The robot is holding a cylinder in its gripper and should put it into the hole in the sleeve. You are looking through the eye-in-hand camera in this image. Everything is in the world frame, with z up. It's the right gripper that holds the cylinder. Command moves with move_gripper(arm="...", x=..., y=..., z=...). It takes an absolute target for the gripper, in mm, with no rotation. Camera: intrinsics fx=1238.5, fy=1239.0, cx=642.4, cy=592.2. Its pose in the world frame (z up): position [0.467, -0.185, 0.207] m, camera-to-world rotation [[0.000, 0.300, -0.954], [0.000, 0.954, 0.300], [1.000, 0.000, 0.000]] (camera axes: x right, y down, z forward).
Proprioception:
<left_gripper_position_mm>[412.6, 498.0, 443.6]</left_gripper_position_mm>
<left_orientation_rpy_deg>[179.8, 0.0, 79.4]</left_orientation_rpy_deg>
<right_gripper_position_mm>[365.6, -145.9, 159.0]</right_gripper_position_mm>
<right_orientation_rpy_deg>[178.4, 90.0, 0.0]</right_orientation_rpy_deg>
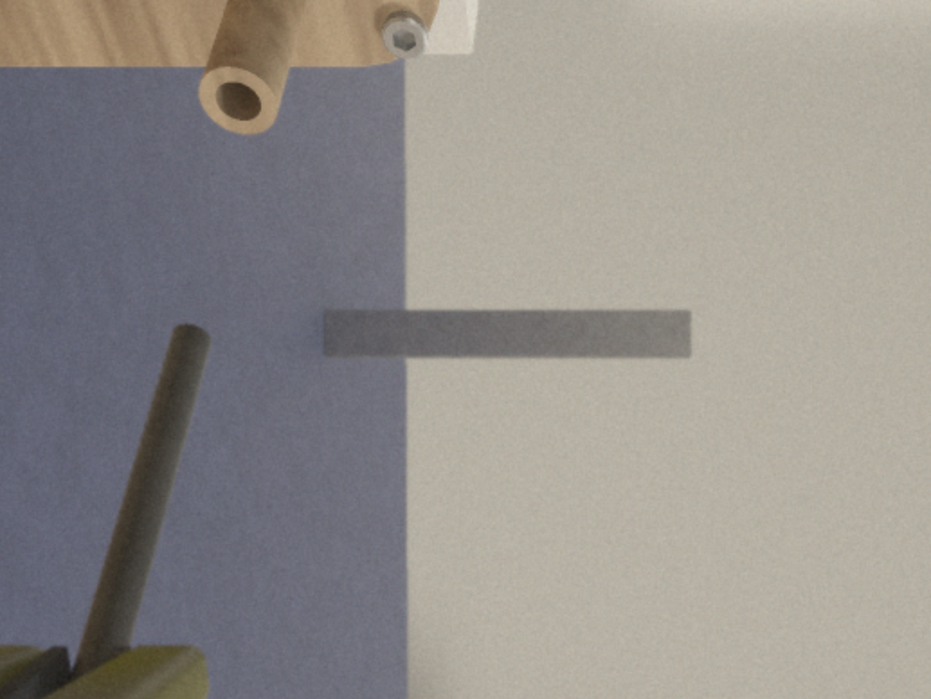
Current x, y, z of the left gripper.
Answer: [412.6, 498.0, 443.6]

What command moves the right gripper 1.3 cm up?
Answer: move_gripper(arm="right", x=365.6, y=-145.9, z=172.0)
